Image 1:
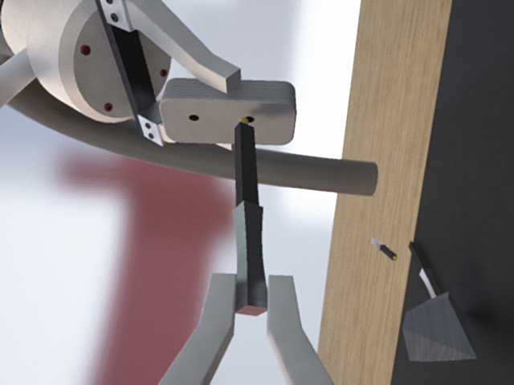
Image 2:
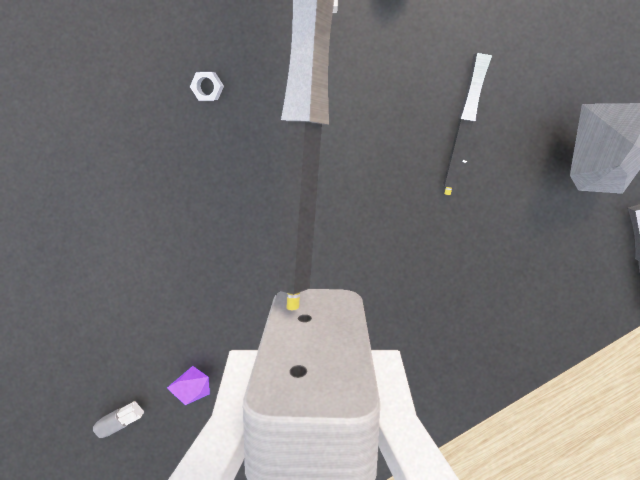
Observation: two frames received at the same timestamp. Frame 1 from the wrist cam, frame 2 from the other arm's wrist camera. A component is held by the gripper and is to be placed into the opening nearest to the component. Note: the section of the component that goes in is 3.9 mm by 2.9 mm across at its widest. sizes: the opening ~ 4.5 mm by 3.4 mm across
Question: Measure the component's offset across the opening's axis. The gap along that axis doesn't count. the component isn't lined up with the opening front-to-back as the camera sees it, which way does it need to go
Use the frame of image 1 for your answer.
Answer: back, away from the camera
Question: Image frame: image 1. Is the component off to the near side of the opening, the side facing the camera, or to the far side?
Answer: near
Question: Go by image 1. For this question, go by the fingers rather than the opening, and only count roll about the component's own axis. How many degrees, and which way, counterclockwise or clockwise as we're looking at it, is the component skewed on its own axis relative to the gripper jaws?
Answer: 32 degrees clockwise
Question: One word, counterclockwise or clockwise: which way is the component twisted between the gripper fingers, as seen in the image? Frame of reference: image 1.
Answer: clockwise
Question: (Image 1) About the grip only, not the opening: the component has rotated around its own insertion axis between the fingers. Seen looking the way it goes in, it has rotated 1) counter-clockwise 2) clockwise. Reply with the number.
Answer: 2
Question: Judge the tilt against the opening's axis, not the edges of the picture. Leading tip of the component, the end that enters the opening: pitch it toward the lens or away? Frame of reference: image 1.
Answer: Away
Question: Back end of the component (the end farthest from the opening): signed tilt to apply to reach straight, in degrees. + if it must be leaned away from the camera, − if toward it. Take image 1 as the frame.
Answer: -3°
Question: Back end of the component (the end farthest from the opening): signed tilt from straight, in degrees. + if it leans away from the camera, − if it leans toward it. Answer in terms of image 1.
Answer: 3°
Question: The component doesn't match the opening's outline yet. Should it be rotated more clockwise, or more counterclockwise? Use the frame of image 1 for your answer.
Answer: It should be rotated more counterclockwise.
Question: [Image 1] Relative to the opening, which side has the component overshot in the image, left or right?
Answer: Left
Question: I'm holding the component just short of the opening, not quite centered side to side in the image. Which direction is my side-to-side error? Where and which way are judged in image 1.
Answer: Leftward.
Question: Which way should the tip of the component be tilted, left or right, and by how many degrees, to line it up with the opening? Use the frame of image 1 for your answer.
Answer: Right, 5 degrees
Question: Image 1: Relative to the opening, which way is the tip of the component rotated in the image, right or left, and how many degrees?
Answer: Left, 5 degrees
